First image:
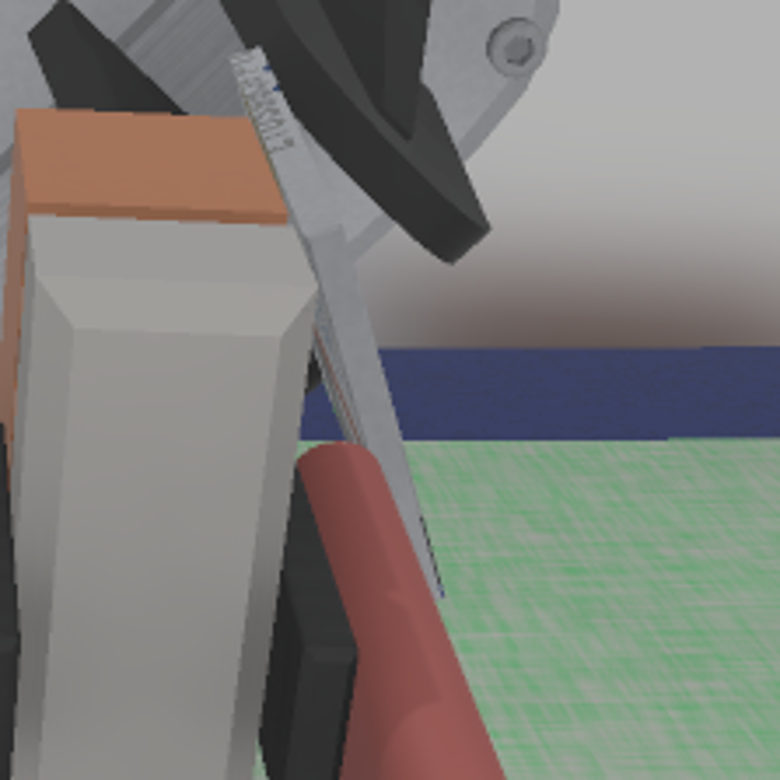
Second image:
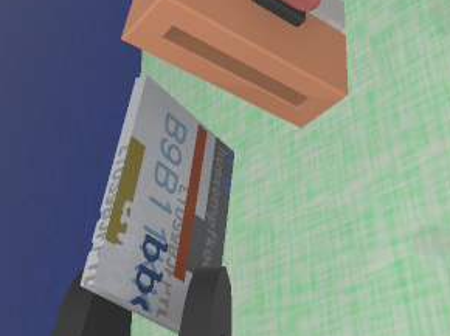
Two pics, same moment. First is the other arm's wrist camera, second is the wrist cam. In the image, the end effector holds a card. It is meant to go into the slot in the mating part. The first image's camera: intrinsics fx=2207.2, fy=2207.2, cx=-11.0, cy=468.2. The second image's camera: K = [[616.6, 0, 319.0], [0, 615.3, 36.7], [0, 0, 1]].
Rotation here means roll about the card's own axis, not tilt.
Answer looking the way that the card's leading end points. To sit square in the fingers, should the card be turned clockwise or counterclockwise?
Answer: Clockwise
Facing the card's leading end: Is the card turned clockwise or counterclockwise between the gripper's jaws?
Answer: Clockwise
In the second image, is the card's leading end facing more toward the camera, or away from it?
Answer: Away
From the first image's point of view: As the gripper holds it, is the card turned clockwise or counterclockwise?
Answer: Clockwise
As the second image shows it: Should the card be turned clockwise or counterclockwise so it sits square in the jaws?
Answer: Clockwise
